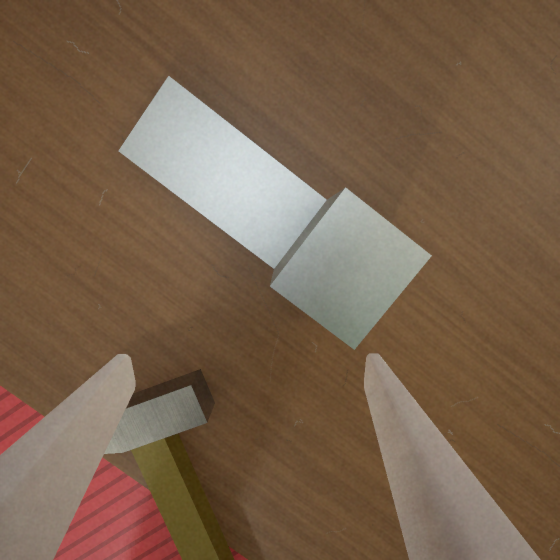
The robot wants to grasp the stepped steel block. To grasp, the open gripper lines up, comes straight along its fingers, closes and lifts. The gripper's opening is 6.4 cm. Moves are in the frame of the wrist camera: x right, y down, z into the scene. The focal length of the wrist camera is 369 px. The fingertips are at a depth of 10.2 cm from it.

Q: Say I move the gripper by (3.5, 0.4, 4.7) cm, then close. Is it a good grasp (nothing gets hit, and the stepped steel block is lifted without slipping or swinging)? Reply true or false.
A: false

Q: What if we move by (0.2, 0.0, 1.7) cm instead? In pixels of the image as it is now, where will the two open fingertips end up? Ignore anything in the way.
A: (159, 357) and (358, 357)

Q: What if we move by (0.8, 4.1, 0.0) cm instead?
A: (163, 519) and (395, 520)

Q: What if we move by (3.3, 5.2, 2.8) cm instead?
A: (257, 497) and (439, 497)

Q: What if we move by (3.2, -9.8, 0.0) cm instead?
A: (248, 16) and (480, 13)
